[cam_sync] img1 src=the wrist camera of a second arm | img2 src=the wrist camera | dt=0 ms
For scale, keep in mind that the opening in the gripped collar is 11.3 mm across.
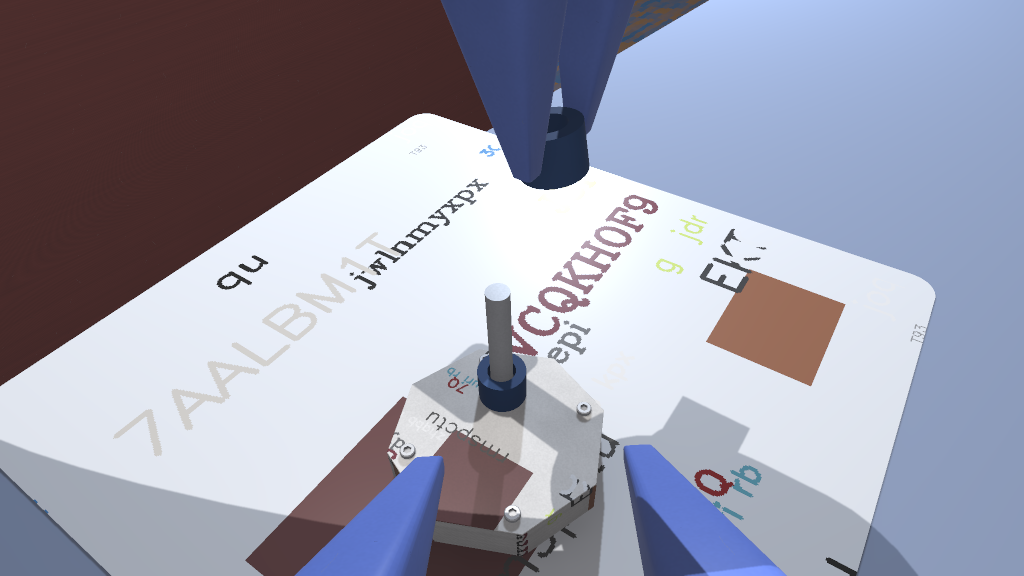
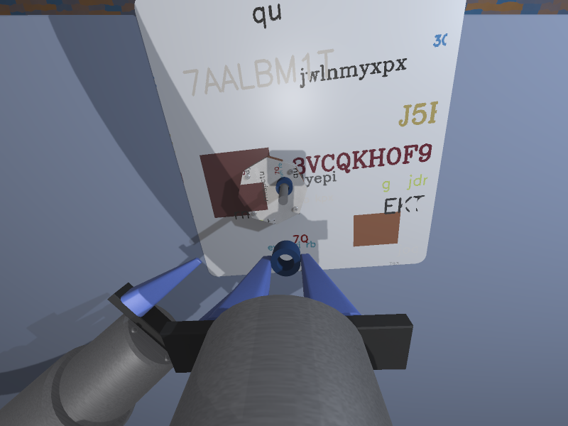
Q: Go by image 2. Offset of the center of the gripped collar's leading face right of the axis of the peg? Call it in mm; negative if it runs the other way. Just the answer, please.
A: +5
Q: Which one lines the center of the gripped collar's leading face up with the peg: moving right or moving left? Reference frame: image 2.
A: left
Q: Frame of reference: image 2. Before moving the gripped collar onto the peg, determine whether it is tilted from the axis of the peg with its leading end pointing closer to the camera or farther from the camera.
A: farther
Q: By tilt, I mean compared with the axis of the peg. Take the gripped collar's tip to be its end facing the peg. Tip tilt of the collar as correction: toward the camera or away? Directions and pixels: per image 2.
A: As correction, the tip should be tilted 9° toward the camera.
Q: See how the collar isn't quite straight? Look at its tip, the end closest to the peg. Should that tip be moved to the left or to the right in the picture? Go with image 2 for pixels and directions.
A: Left
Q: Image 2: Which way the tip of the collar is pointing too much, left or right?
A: It points too much to the right.
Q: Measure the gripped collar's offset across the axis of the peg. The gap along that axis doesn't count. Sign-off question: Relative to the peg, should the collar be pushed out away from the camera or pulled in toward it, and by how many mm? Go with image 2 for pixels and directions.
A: In toward the camera, 20 mm
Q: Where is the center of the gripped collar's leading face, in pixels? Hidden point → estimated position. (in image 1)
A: (554, 171)
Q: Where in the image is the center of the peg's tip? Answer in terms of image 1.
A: (497, 291)
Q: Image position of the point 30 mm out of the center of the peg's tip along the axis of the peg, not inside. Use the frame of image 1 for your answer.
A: (493, 223)
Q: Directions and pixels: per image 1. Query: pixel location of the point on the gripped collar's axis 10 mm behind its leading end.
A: (549, 138)
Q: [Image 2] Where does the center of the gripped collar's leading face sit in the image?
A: (286, 253)
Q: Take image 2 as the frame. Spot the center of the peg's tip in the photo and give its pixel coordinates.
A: (283, 200)
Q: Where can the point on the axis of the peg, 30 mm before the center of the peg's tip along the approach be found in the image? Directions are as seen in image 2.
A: (282, 213)
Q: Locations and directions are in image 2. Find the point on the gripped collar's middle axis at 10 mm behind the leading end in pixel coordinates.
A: (285, 259)
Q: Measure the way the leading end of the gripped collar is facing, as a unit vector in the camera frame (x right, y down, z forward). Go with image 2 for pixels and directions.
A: [0.08, -0.19, 0.98]
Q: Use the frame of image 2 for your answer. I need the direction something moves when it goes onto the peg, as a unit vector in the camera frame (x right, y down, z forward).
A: [0.04, -0.35, 0.94]
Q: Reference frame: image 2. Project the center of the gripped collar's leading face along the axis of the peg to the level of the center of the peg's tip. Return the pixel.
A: (287, 220)
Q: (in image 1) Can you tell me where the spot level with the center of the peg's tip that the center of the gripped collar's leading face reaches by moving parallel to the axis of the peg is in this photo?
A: (550, 311)
